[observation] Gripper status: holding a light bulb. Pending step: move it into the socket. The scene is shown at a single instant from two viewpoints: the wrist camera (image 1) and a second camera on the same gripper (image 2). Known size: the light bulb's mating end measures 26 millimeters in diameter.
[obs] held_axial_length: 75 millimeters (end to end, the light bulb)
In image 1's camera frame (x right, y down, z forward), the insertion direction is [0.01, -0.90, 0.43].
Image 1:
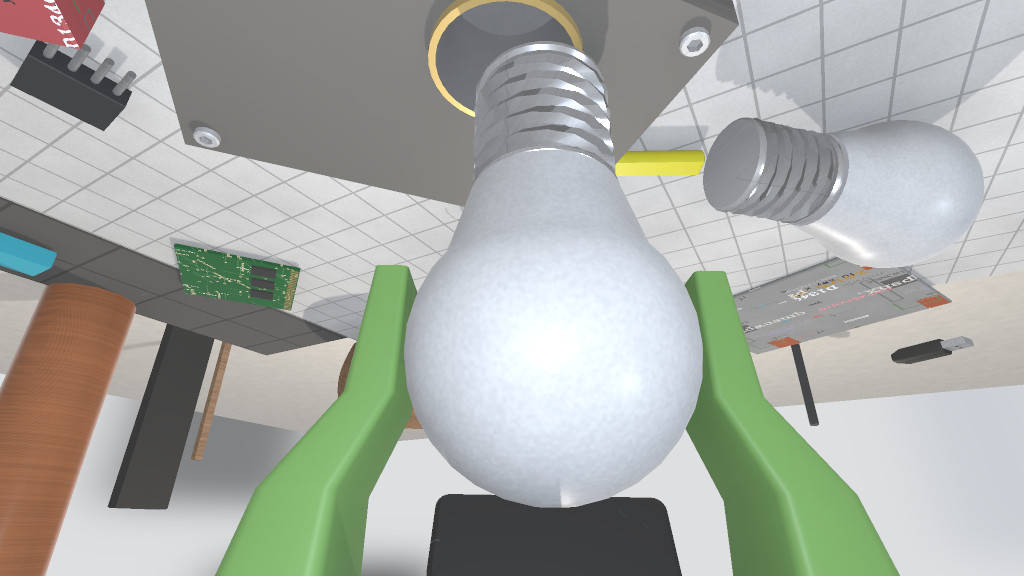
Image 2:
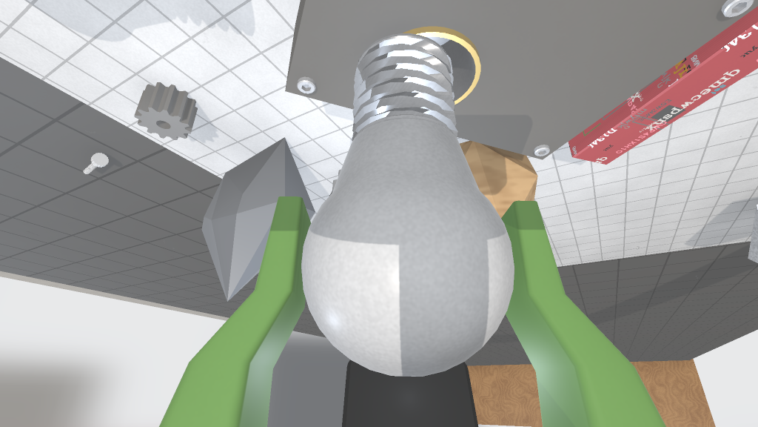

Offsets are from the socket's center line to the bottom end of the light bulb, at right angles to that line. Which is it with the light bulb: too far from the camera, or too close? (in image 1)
Too far from the camera, 4.7 mm.

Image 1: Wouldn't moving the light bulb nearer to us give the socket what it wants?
Yes

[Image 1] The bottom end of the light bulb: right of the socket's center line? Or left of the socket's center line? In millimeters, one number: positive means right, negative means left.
6.8

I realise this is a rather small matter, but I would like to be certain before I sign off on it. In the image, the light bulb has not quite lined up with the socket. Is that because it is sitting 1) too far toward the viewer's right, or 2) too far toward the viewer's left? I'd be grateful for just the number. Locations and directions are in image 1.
1

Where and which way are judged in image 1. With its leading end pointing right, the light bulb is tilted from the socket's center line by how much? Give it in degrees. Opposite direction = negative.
-1

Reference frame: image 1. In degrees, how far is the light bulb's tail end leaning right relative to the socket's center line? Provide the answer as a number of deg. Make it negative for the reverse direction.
1

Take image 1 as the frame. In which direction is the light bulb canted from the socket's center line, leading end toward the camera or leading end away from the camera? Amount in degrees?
1° away

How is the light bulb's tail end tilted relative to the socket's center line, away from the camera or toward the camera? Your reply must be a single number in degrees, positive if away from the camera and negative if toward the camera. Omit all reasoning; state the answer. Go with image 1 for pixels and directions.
-1
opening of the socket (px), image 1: (505, 67)
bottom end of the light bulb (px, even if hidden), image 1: (540, 94)
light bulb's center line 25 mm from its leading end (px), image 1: (544, 197)
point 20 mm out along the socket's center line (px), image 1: (504, 148)
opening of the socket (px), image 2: (426, 77)
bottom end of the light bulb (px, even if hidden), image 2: (403, 70)
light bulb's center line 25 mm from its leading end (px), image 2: (404, 149)
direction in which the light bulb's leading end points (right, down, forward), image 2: [0.02, -0.91, 0.41]
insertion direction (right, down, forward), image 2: [0.01, -0.90, 0.43]
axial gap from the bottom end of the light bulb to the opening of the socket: 2.3 mm
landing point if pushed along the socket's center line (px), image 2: (403, 64)
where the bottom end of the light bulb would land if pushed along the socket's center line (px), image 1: (540, 86)

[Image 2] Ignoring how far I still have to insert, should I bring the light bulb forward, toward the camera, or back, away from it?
I should bring it back.
